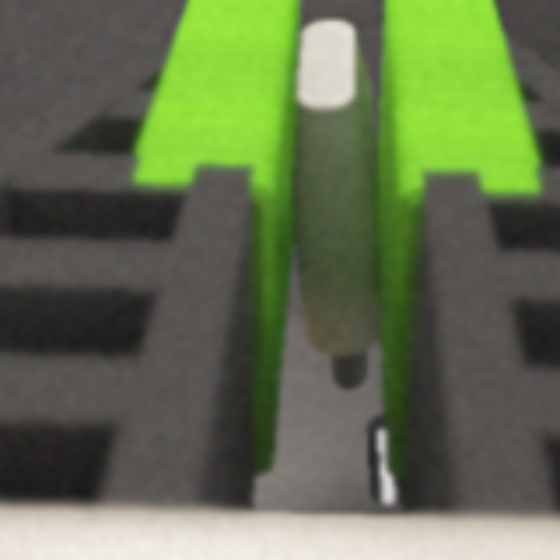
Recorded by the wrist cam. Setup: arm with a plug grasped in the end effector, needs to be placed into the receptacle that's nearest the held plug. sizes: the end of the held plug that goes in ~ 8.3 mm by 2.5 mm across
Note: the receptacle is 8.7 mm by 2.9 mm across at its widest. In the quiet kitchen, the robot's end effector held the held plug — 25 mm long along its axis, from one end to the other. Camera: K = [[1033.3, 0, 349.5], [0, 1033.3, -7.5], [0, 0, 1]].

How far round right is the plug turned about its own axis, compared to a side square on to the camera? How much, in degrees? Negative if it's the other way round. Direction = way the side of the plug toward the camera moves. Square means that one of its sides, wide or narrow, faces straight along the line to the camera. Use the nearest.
-4
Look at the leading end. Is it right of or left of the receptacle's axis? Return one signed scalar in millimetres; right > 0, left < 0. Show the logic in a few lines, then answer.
Leading end at (350, 345), receptacle at (386, 458)
Gap along the axis ≈ 11.0 mm
Pushed straight in, it lands at (348, 450)
Its miss has a component of 38.8 px left
Scale that way ≈ 12.74 px/mm
Offset = 38.8 / 12.74 = 3.0 mm
=> -3.0
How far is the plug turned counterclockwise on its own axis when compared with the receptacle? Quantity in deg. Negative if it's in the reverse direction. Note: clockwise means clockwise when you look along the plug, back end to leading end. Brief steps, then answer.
Across its leading end, its midline runs from (333, 345) to (366, 344)
Matched to the receptacle, that would run from (333, 346) to (366, 344)
So it's rolled about 2° clockwise
=> -2
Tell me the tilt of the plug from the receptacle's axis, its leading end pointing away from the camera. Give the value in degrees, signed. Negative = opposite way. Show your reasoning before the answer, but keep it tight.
Leading end at (350, 345)
20 mm back along its center line: (333, 132)
If it were straight, that would be at (354, 116)
The difference has a component of 14.9 px toward the camera
At about 8.41 px/mm, that's 14.9 / 8.41 = 1.8 mm
Its back end leans asin(1.8 / 20) = 5° that way, so its leading end points away from the camera
=> 5
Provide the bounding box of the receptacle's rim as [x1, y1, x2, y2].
[366, 414, 408, 506]
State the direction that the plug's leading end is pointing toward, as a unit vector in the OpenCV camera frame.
[0.05, 0.86, 0.51]
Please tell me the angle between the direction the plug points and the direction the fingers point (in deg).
84
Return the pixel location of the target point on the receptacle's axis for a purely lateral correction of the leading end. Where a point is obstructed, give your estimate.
(391, 352)
